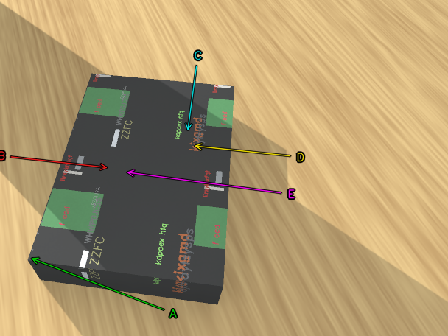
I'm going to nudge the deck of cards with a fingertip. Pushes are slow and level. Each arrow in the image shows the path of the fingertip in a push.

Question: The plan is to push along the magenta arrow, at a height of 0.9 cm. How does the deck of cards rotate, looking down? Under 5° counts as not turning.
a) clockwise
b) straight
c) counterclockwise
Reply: b
